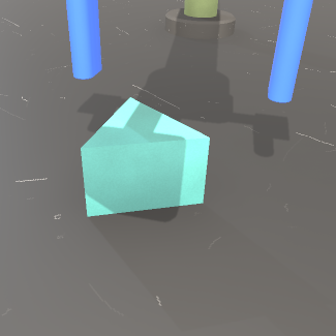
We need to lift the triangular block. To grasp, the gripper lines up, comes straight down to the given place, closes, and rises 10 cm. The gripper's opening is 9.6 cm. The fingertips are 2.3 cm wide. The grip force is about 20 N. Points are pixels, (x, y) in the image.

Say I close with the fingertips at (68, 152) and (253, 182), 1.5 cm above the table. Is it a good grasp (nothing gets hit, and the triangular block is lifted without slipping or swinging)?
Yes
